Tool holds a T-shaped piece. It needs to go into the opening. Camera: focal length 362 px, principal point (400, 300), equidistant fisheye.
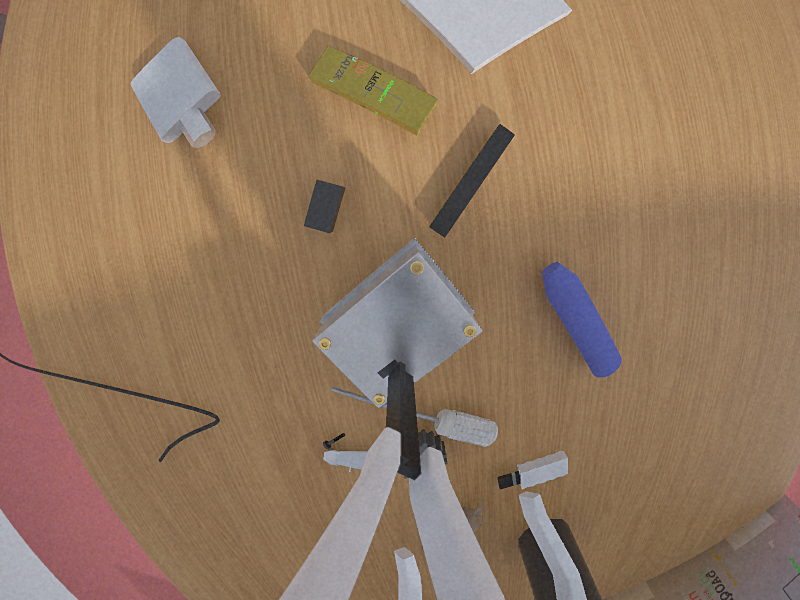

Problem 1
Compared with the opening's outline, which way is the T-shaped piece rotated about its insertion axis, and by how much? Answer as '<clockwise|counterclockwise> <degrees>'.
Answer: counterclockwise 16
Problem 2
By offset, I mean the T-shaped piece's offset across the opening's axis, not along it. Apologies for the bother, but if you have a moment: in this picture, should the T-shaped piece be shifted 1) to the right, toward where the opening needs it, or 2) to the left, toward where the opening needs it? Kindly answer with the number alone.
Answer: 2
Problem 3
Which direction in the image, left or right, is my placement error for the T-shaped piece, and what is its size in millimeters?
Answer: Right, 5 mm
